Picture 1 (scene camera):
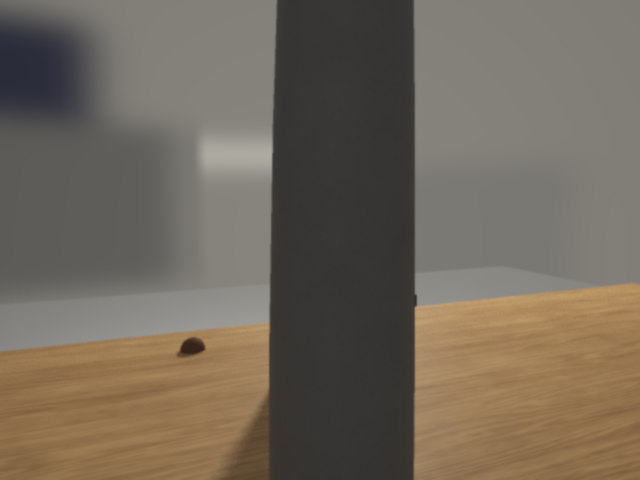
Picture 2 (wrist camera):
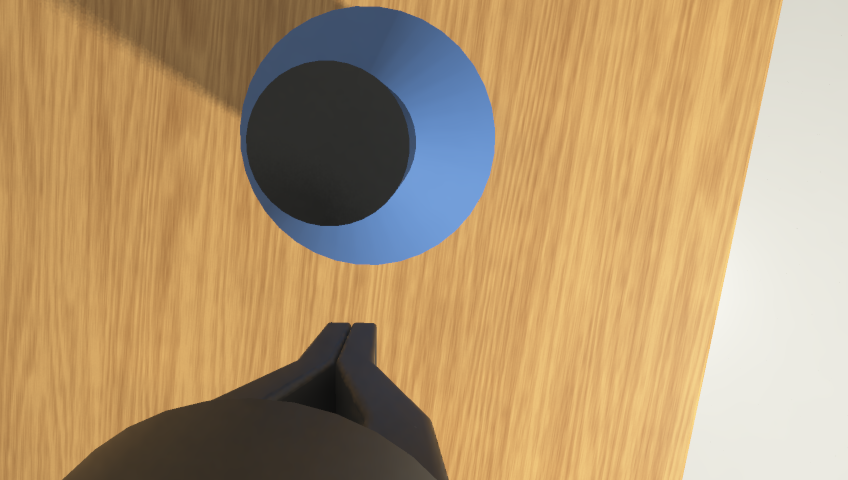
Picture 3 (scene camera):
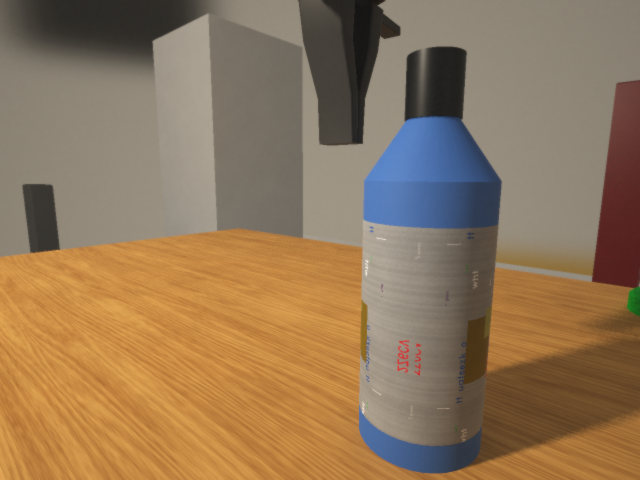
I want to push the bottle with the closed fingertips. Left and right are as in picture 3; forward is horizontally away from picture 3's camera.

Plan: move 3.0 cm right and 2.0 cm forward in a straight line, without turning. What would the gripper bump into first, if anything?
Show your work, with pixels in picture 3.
Path of the gripper's tip: (340, 144) to (386, 146)
Height above the table: 16.1 cm to 16.1 cm
Nothing is in the way.
Answer: Nothing
